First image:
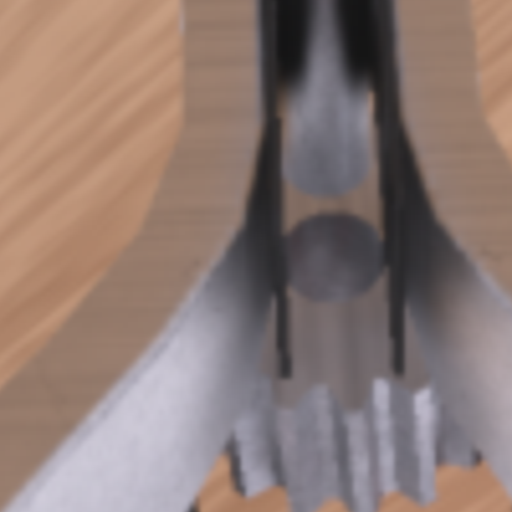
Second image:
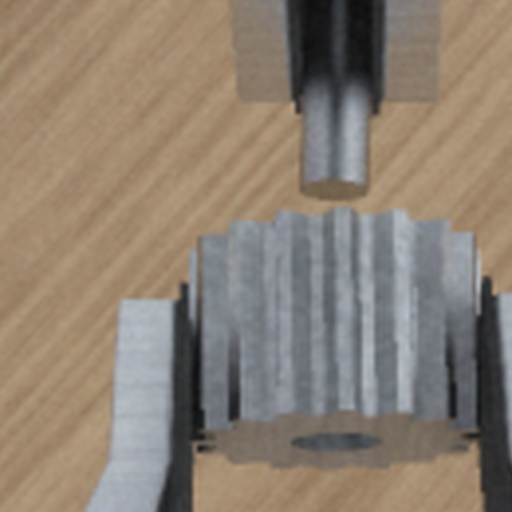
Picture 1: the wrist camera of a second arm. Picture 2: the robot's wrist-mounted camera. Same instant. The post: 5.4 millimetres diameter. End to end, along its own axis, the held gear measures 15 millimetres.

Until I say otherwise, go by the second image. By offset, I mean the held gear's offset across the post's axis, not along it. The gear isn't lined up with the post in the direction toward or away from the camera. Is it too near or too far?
Too near

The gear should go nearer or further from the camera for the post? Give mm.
Further, 3 mm.

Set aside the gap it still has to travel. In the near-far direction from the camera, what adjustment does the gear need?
Move it farther from the camera.

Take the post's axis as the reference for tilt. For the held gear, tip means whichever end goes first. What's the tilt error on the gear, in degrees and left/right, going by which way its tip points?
3° left

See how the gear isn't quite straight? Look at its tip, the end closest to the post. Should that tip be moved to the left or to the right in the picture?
Right
